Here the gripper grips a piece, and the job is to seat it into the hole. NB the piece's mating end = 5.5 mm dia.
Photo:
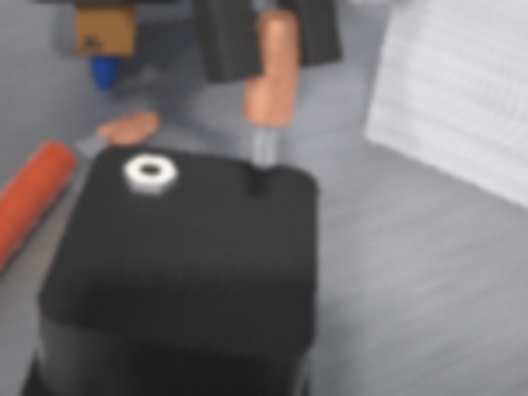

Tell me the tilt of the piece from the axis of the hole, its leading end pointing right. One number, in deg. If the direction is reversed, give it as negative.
1
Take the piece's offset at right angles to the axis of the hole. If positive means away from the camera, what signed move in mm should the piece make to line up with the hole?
+26.3 mm
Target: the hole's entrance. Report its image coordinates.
(150, 169)
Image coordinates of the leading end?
(262, 162)
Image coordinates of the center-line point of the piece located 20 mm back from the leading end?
(272, 73)
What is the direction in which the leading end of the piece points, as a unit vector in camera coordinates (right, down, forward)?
[-0.02, 0.83, 0.55]
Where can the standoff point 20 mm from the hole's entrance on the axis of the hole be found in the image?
(154, 98)
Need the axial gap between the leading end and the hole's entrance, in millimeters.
22.2
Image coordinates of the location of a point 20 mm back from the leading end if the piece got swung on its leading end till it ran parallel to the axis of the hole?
(274, 75)
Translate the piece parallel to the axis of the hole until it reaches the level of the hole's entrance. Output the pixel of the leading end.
(249, 247)
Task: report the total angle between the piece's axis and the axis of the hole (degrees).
3
